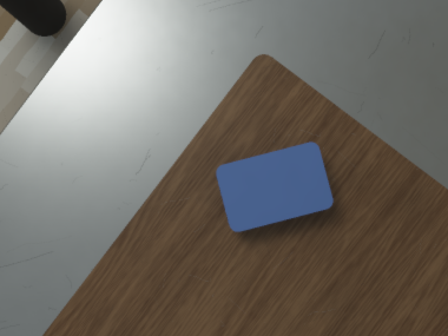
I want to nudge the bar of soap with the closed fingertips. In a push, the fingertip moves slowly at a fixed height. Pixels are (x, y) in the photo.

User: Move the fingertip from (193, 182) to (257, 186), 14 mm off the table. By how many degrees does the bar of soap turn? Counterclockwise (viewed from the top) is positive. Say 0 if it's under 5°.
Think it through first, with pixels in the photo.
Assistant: In the photo, it goes mostly right.
The center of mass is at (272, 186).
The push's line passes through the center of mass.
Pushing right, through the center of mass, slides it with almost no turn.
Answer: 0
